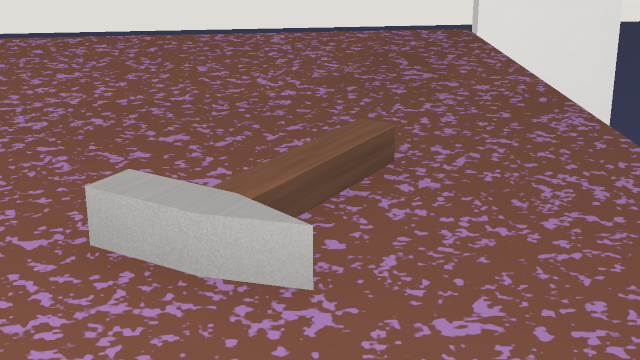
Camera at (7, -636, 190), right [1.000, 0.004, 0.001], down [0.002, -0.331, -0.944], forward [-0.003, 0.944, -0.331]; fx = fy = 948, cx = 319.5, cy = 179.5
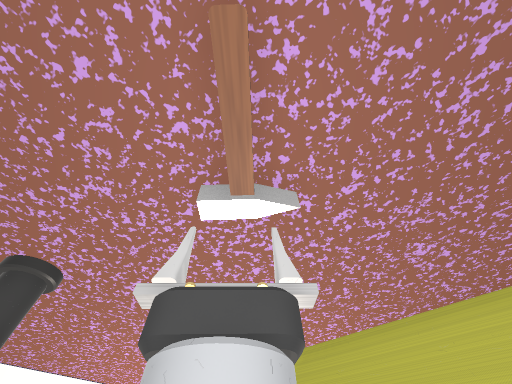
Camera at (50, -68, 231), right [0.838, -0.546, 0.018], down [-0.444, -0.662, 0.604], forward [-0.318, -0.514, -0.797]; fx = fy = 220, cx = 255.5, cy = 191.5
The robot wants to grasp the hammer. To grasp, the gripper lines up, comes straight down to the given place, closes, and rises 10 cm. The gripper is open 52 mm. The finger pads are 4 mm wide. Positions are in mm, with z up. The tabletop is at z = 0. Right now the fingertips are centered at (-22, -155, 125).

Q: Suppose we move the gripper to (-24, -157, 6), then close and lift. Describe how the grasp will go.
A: It swings in the fingers, since they grip too far from its center of mass.

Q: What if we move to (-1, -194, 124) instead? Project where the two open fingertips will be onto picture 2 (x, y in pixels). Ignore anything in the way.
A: (253, 246) and (321, 246)

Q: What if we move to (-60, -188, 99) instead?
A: (195, 244) and (252, 245)

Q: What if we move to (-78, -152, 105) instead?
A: (148, 235) and (210, 235)

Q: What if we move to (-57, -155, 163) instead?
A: (140, 297) and (226, 297)
